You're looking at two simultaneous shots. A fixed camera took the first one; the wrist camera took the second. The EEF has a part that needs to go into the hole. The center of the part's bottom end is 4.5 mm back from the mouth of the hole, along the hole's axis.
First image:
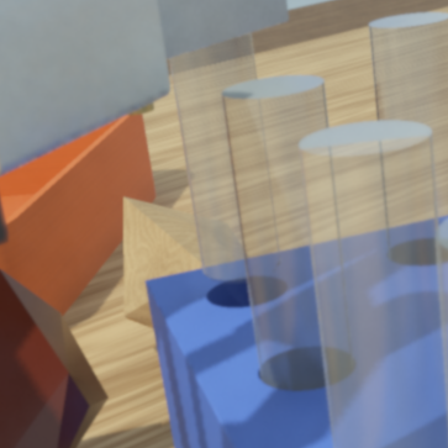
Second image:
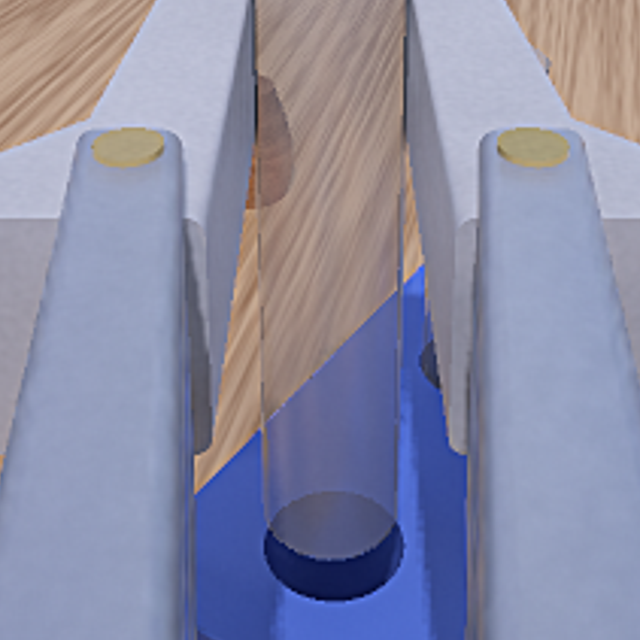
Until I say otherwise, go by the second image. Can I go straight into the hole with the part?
Yes. It's lined up and straight, so slide it straight in.

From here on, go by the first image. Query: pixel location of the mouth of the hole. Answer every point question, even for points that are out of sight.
(246, 291)

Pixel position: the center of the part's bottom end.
(242, 269)

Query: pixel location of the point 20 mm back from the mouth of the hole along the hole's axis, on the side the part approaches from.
(233, 194)

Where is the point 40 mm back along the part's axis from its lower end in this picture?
(213, 66)

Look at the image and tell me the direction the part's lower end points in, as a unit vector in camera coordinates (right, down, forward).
[0.13, 0.92, 0.37]

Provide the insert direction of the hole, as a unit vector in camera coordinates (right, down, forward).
[0.13, 0.92, 0.37]

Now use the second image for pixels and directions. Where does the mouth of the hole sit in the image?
(334, 543)

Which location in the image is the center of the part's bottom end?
(330, 511)

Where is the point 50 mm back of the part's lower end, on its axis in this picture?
(330, 113)

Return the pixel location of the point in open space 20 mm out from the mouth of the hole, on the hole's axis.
(334, 397)

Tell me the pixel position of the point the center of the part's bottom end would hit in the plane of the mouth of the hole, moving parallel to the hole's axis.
(330, 543)

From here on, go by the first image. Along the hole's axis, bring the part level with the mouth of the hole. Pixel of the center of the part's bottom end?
(245, 291)
